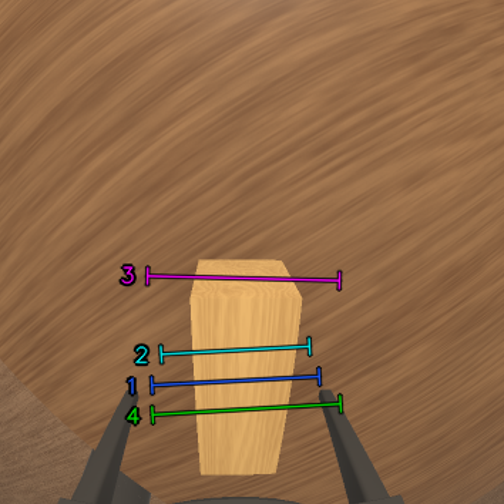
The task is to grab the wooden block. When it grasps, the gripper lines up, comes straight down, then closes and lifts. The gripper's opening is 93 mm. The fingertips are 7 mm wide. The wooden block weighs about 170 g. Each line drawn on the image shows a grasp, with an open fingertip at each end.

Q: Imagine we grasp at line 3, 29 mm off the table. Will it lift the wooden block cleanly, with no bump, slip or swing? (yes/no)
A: yes
